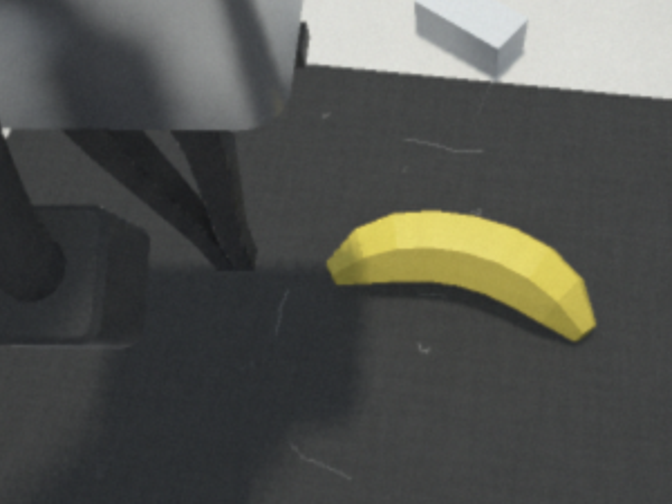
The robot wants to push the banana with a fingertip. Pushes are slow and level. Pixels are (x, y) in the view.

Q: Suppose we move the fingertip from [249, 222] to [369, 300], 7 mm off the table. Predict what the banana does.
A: It slides, and turns counterclockwise by about 15° (seen from above).
